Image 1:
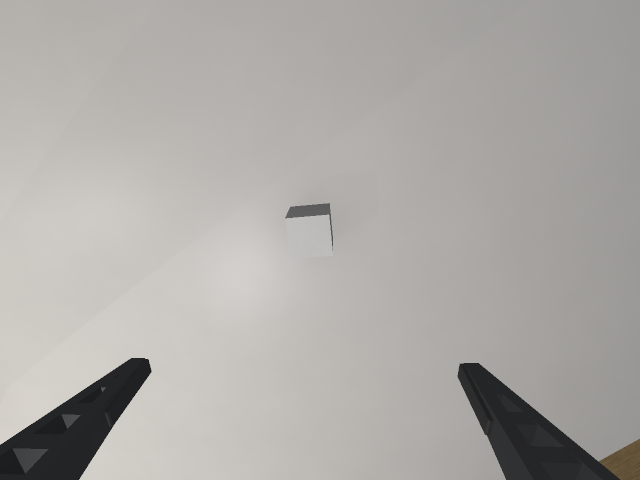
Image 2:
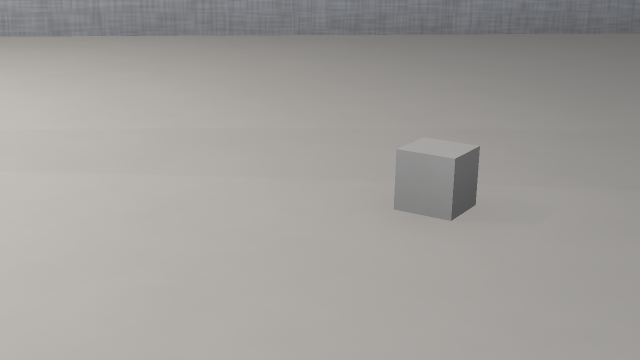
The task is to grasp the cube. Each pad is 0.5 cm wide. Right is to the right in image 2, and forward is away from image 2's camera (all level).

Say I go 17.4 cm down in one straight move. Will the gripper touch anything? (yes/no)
yes
